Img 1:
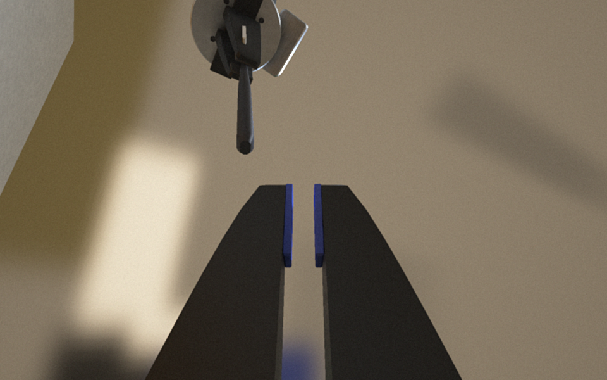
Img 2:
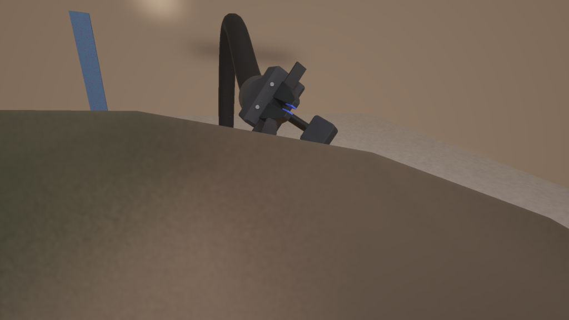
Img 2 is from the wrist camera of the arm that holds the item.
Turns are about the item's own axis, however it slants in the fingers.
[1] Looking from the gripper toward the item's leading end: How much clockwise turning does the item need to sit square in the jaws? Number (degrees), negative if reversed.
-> -20.6
